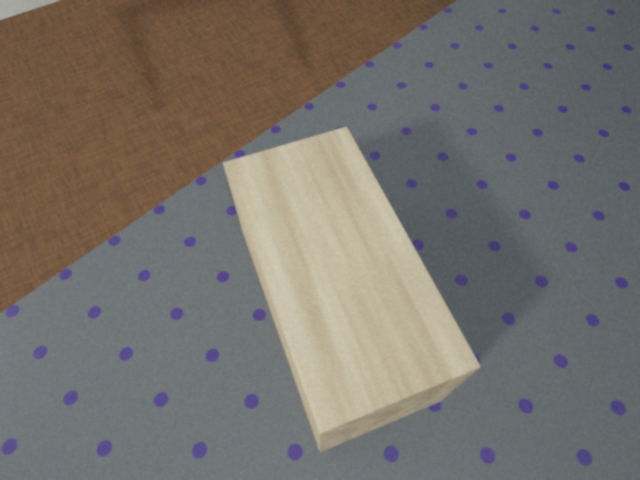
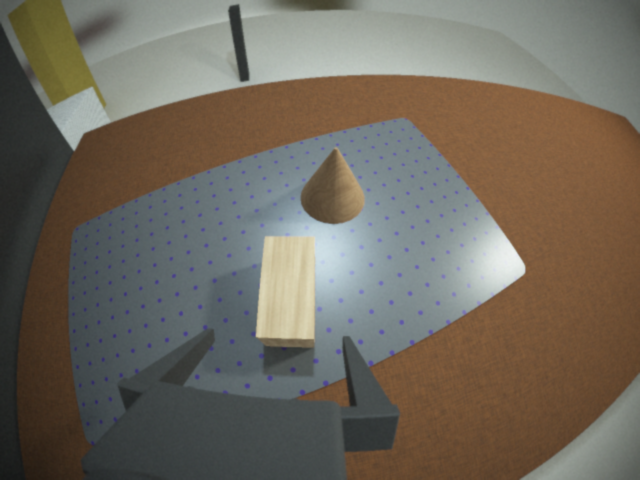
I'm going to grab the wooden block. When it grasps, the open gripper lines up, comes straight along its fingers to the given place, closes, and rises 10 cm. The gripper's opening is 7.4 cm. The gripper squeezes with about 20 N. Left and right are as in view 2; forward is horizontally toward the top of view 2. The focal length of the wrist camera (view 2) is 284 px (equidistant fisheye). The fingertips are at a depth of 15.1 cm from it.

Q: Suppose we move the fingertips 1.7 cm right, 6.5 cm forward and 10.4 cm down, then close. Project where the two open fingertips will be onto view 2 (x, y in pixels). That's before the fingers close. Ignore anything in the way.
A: (273, 291) and (349, 293)

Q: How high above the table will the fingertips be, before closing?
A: 1.8 cm

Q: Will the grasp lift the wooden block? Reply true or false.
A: false
